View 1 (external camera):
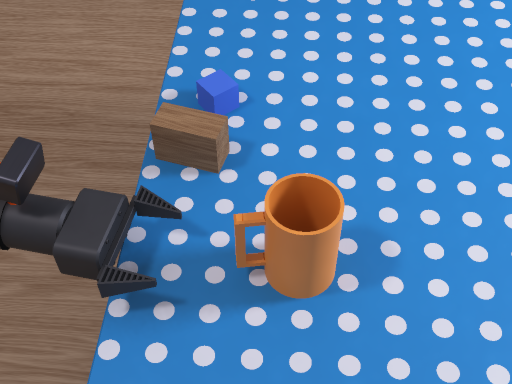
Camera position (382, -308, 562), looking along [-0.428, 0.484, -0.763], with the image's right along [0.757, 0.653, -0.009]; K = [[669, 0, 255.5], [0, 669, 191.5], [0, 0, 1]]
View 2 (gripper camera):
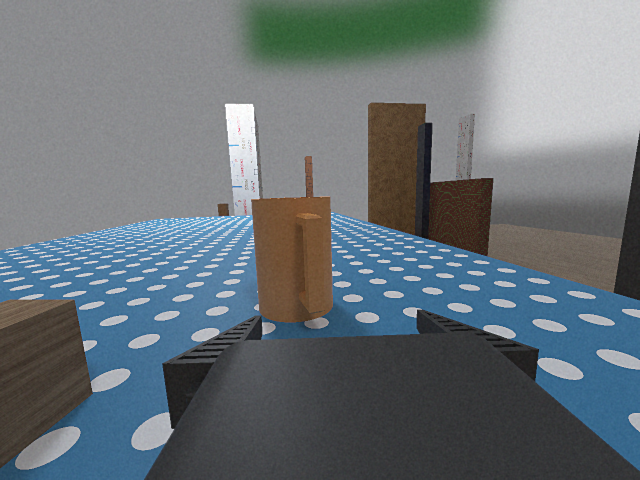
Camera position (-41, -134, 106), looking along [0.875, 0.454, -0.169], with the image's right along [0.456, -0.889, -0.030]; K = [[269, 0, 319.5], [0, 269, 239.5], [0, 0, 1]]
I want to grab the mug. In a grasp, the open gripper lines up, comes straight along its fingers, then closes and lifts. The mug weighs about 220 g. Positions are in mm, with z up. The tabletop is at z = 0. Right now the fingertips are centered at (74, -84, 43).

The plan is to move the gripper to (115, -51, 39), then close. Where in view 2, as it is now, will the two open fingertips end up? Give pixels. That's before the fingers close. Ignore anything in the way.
(263, 293) and (374, 289)

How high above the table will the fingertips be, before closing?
39 mm

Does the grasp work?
No.

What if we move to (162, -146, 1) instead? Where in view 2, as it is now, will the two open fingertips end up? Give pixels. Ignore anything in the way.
(415, 341) and (523, 337)

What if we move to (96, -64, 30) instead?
(261, 321) and (386, 317)

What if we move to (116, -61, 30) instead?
(276, 309) and (389, 305)

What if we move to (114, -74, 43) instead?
(290, 293) and (408, 289)

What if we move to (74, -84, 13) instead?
(265, 377) and (414, 372)

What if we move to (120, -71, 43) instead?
(290, 290) and (405, 286)

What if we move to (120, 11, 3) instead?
(210, 322) and (303, 319)

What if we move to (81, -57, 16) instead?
(235, 353) and (367, 348)
